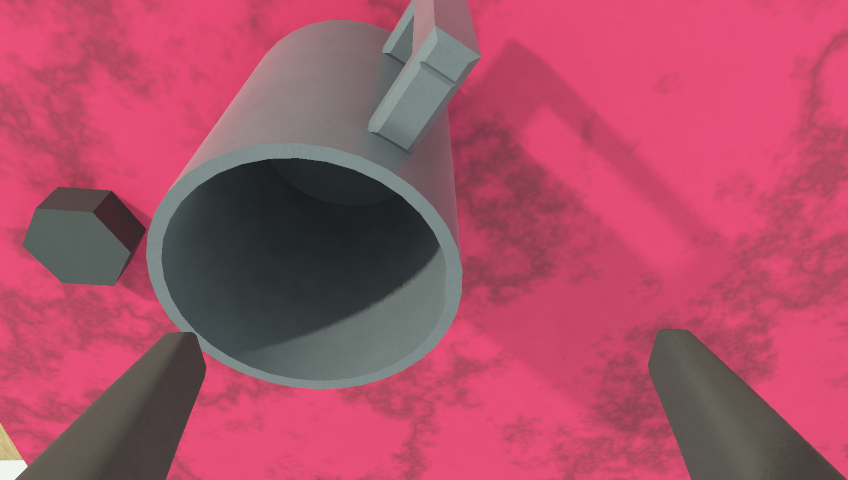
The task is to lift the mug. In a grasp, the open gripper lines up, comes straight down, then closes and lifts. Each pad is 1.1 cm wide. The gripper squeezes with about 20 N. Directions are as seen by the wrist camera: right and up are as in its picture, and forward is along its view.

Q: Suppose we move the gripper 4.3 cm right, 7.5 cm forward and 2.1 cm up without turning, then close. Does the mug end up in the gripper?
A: No

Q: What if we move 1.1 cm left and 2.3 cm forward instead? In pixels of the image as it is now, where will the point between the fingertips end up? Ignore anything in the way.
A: [370, 330]

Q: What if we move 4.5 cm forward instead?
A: [424, 313]
